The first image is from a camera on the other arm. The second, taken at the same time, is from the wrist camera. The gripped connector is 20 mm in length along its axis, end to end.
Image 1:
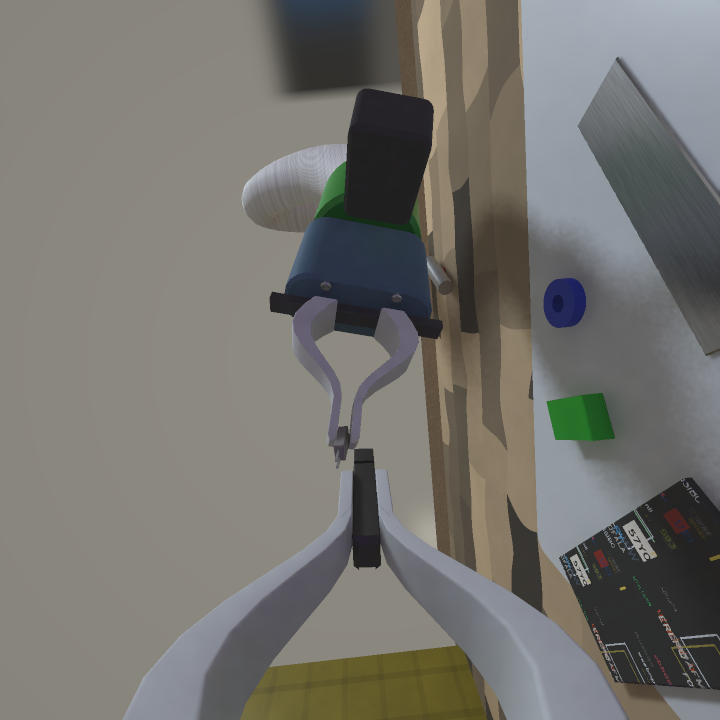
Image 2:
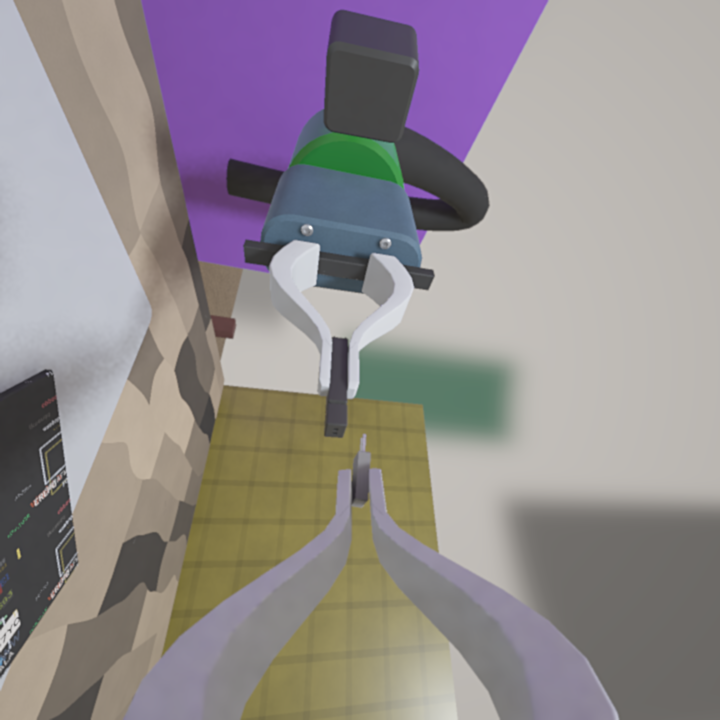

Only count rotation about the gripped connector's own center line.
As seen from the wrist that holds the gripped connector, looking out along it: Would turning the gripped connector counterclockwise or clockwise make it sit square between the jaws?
Counterclockwise
